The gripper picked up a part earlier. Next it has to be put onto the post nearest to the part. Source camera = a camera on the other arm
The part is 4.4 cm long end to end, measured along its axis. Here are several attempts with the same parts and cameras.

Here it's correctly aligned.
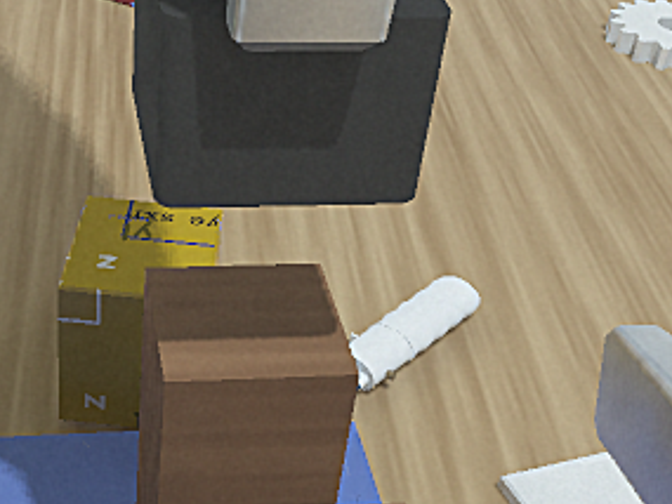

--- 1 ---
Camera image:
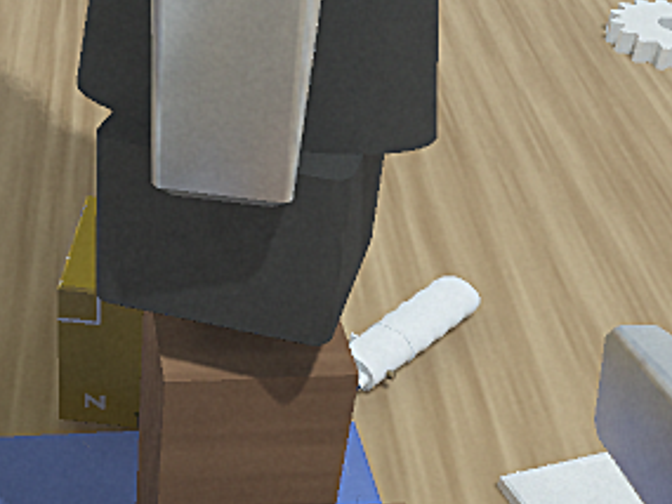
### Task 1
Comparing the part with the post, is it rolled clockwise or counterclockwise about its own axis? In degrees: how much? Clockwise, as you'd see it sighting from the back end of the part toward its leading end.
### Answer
25° clockwise
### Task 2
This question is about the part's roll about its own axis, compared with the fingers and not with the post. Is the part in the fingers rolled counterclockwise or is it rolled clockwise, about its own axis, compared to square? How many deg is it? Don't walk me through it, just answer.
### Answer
9° clockwise
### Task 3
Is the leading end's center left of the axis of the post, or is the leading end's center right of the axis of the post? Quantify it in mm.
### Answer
1.7 mm left
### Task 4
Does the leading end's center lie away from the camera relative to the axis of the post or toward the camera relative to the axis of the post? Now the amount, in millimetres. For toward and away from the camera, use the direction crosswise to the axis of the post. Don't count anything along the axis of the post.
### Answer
0.8 mm away
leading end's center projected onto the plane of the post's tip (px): [235, 314]

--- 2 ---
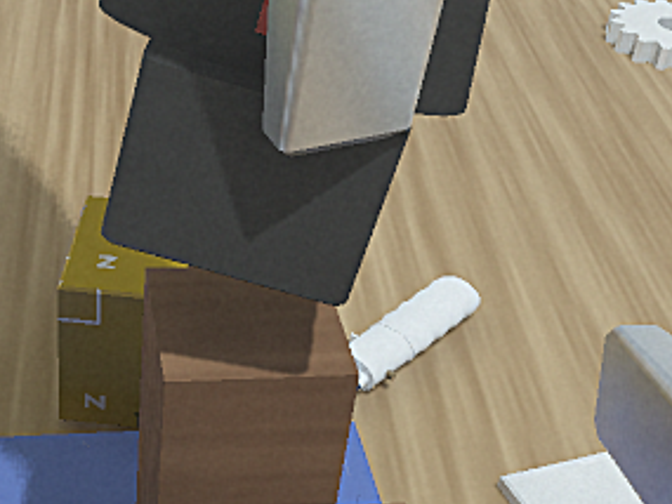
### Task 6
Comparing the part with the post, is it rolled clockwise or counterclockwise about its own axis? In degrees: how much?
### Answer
15° clockwise
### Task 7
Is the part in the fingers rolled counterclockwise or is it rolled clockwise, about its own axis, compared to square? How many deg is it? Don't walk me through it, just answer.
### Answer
28° clockwise
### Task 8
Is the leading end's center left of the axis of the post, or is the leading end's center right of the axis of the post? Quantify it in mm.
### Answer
3.1 mm left
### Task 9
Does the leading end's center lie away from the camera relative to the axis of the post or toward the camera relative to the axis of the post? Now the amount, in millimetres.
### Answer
1.0 mm toward
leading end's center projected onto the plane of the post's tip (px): [224, 320]

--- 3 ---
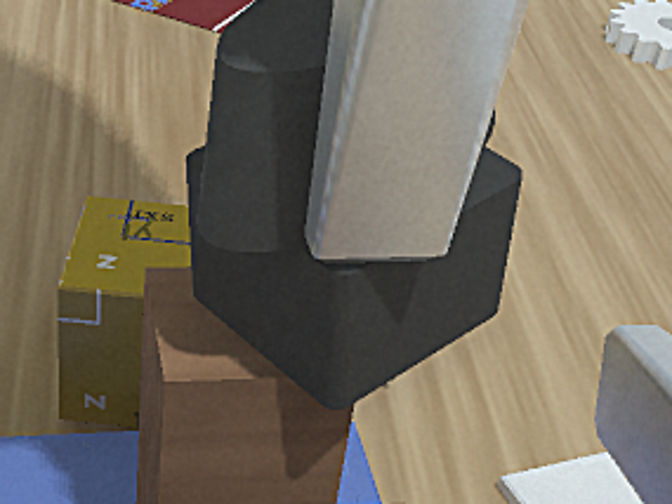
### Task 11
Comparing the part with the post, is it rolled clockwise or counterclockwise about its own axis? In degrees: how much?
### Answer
30° counterclockwise
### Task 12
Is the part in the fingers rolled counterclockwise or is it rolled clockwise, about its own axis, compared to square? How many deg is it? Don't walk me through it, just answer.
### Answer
30° counterclockwise
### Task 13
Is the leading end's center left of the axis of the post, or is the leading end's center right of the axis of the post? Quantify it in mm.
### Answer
12.6 mm right
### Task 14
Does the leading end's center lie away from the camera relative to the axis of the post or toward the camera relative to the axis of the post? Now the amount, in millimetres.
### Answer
3.2 mm away
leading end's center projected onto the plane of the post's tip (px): [340, 316]

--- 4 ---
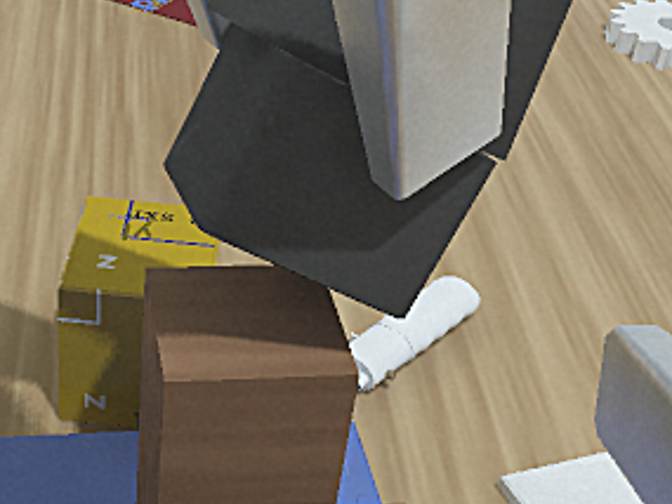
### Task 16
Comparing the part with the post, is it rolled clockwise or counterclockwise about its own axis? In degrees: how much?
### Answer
1° clockwise
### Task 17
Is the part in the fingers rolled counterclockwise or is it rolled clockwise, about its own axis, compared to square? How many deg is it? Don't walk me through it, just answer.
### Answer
27° clockwise
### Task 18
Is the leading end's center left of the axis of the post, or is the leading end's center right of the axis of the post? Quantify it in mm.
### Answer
2.9 mm right
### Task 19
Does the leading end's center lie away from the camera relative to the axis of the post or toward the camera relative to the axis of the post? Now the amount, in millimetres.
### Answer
4.2 mm away
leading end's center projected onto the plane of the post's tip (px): [270, 302]

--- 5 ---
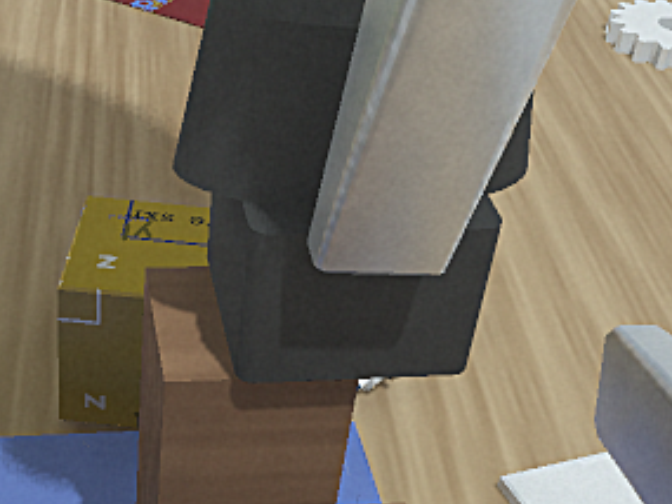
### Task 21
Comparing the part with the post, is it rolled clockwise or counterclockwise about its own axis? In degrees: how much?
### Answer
0°
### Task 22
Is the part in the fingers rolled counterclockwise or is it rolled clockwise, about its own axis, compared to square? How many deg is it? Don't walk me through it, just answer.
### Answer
0°
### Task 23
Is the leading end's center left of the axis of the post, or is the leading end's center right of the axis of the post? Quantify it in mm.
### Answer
11.0 mm right
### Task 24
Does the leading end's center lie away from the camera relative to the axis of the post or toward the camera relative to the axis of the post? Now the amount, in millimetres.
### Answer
2.8 mm away
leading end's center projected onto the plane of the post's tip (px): [328, 316]

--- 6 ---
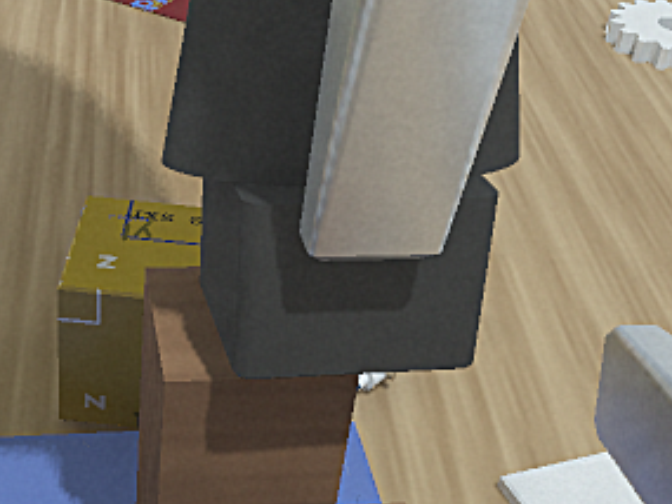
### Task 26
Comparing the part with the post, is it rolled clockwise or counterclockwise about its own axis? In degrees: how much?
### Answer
1° counterclockwise
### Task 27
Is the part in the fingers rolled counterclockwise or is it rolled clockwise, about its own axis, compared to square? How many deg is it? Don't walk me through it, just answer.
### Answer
0°
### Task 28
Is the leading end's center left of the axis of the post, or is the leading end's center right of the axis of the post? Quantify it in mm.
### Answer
10.8 mm right
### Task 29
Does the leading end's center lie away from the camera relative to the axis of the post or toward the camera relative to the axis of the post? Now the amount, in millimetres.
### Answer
2.4 mm toward
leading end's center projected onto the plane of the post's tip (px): [325, 339]

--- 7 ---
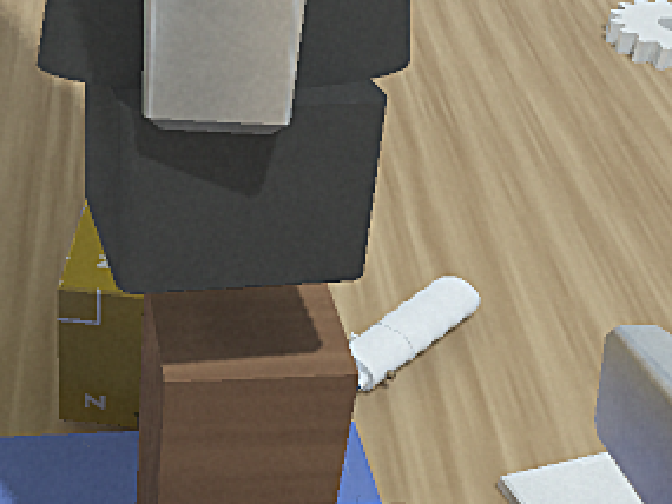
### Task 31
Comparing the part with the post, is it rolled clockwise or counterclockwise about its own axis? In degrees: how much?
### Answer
5° counterclockwise
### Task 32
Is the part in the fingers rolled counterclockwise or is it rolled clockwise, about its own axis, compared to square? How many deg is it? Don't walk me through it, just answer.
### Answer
13° counterclockwise
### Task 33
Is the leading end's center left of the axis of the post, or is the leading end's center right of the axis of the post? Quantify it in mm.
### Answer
5.1 mm left
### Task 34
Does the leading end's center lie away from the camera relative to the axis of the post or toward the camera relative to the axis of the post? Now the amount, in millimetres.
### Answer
1.3 mm toward
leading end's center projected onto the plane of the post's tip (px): [209, 321]
